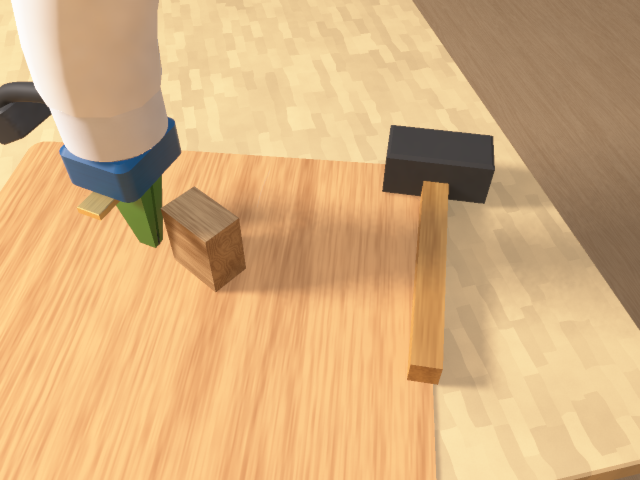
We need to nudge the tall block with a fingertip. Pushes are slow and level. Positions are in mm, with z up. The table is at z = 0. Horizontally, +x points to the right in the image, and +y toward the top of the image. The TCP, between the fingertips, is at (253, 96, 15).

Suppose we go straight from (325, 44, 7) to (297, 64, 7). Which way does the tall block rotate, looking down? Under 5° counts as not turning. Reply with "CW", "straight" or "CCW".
CW

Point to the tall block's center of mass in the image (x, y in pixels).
(205, 239)
